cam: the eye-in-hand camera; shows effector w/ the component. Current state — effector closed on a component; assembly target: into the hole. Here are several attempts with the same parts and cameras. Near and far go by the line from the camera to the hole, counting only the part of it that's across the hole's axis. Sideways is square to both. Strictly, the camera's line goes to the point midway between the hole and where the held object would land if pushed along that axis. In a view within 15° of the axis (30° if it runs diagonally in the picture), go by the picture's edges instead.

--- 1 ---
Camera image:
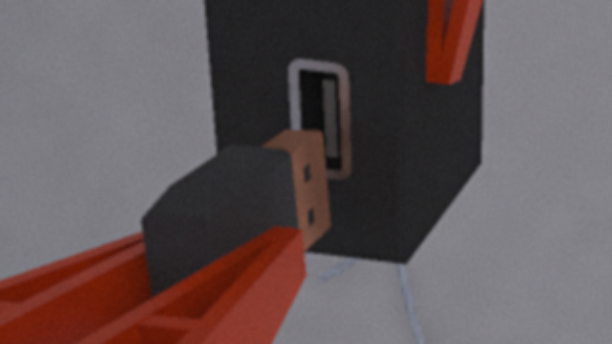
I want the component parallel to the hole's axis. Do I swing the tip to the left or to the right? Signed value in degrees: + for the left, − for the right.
-1
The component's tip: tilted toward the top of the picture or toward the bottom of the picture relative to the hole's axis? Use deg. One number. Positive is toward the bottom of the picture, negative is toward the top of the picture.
2

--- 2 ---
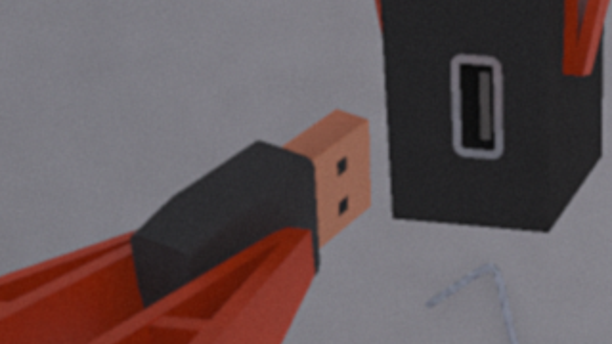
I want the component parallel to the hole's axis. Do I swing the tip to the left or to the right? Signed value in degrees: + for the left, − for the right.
13
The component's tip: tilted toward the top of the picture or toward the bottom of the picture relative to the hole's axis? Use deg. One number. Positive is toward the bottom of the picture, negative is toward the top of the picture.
-10

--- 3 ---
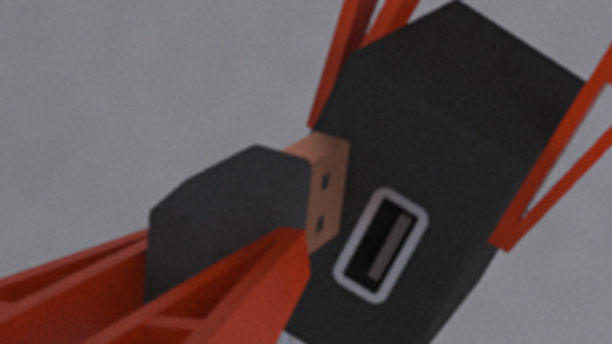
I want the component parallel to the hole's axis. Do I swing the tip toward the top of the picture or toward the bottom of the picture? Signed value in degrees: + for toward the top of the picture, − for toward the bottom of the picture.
2
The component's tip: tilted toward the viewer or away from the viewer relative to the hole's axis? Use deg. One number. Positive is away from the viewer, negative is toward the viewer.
-1

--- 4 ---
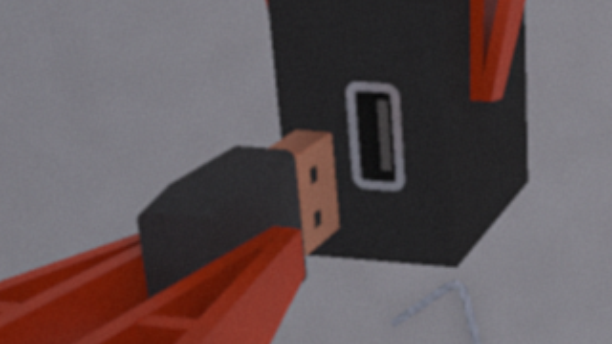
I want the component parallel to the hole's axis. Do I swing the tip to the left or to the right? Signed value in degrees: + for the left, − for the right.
0
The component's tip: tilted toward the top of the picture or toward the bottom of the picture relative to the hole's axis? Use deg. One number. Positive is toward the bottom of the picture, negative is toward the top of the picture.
0

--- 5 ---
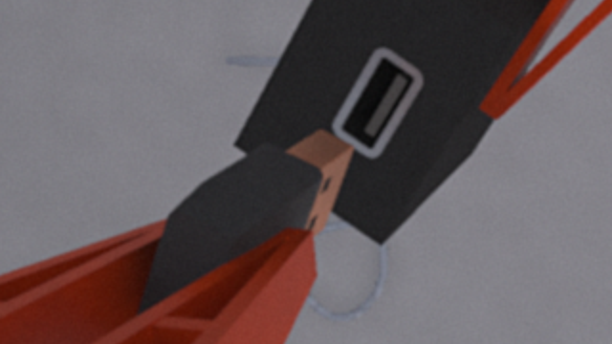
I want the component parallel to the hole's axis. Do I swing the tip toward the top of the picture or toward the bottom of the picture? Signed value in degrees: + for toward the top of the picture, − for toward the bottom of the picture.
1
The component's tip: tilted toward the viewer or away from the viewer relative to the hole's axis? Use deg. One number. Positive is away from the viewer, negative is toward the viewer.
3

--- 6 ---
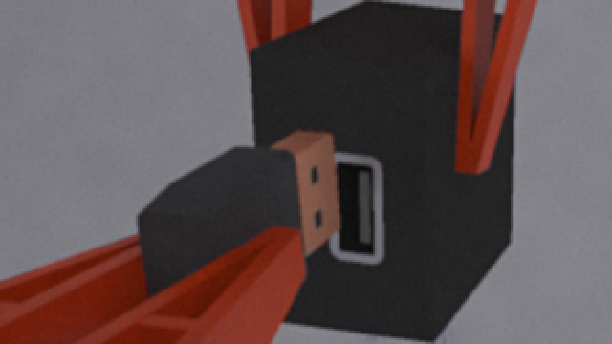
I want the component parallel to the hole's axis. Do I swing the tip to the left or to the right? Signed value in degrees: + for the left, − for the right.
0
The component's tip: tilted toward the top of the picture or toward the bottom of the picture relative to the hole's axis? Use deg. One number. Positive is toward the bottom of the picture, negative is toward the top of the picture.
0

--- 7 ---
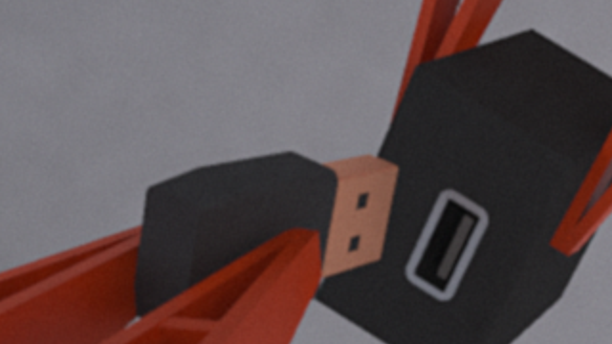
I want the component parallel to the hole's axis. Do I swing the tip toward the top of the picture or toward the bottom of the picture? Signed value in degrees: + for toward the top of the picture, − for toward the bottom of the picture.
8
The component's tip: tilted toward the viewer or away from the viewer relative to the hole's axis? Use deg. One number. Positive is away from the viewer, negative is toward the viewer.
-5

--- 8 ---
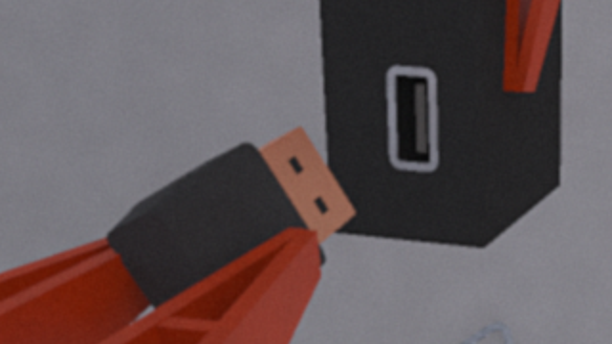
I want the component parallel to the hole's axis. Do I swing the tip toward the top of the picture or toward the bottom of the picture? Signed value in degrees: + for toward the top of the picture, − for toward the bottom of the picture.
-6
